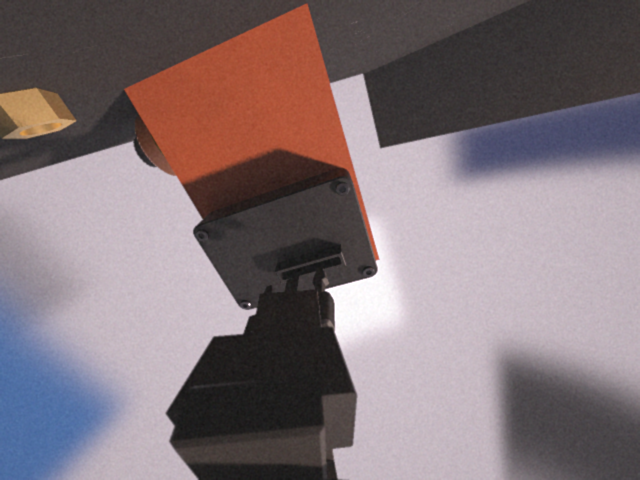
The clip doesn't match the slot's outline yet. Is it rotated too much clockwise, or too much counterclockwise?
It's rotated too much counterclockwise.
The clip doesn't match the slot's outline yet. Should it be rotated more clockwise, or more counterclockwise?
It should be rotated more clockwise.
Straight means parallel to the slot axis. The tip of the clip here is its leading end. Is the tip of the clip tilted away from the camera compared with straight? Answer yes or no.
no
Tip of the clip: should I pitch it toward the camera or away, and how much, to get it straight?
Away, 3°
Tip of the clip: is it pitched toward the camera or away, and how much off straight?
Toward, 3°
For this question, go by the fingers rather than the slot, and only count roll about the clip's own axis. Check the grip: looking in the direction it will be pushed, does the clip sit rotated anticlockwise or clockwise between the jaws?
It sits rotated anticlockwise between the jaws.
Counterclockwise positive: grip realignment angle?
-23°
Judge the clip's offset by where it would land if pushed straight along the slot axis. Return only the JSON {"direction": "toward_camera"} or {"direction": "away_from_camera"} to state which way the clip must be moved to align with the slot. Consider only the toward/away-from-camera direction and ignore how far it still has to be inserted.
{"direction": "away_from_camera"}
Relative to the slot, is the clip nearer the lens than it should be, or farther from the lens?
Nearer
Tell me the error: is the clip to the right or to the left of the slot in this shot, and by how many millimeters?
To the left, 6 millimeters
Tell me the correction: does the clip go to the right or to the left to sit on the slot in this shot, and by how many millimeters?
To the right, 6 millimeters
